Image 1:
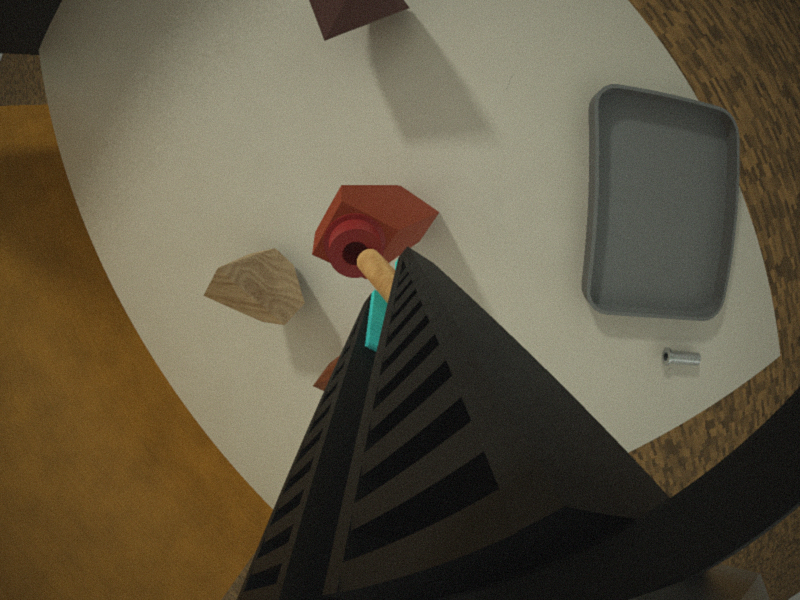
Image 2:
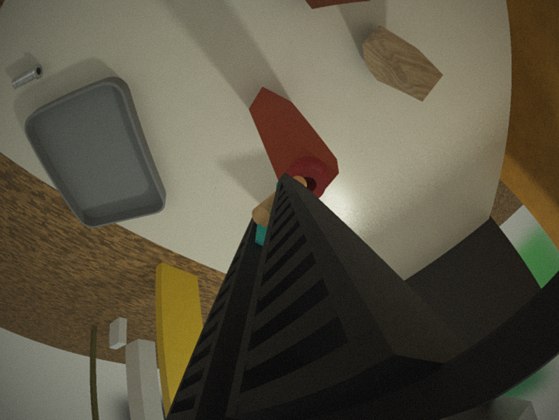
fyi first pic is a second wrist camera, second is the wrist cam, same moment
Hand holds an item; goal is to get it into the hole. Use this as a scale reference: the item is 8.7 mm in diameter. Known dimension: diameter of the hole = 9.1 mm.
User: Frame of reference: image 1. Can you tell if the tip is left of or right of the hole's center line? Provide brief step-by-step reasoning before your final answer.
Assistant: Tip at [368, 260], hole at [355, 254]
Gap along the axis ≈ 2.5 mm
Pushed straight in, it lands at [367, 257]
Its miss has a component of 11.4 px right
Scale that way ≈ 2.84 px/mm
Offset = 11.4 / 2.84 = 4.0 mm
So: Right
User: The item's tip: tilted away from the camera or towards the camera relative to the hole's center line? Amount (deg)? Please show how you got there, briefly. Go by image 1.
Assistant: Tip at [368, 260]
10 mm back along its center line: [380, 273]
If it were straight, that would be at [370, 274]
The difference has a component of 1.6 px away from the camera
At about 2.69 px/mm, that's 1.6 / 2.69 = 0.6 mm
Its tail end leans asin(0.6 / 10) = 3° that way, so its tip points towards the camera
So: Towards, 3°
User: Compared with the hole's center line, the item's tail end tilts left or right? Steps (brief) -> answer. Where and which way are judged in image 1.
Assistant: Tip at [368, 260]
10 mm back along its center line: [380, 273]
If it were straight, that would be at [370, 274]
The difference has a component of 9.4 px right
At about 3.08 px/mm, that's 9.4 / 3.08 = 3.1 mm
Its tail end leans asin(3.1 / 10) = 18° that way, so its tip points left
So: Right
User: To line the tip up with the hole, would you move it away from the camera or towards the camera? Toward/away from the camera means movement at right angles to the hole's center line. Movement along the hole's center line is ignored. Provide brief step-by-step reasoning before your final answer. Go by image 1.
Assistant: Image 1: tip at [368, 260], hole at [355, 254]
Image 2: tip at [298, 184], hole at [307, 185]
Let g be the gap along the axis, d the offset away from image 1's camera, and s the offset to the right in image 1
s ≈ 4.0 mm
In image 1 it looks 2.6 mm out along the axis: 0.44 g + 0.9 d - 0.03 s = 2.6
In image 2 it looks 0.1 mm out along the axis: 0.43 g - 0.89 d + 0.14 s = 0.1
Solving: g = 2.6 mm, d = 1.8 mm
So: Towards
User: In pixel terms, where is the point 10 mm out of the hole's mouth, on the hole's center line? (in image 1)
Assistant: [357, 267]
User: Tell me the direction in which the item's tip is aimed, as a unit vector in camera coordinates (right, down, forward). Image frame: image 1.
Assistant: [-0.46, -0.52, 0.72]
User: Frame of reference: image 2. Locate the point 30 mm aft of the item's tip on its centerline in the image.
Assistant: [269, 210]
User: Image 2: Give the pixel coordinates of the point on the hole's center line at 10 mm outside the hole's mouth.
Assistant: [305, 194]
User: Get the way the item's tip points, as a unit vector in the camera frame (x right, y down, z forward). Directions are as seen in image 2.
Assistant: [0.46, -0.43, 0.78]
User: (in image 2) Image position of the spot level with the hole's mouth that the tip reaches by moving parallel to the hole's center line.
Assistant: [299, 181]
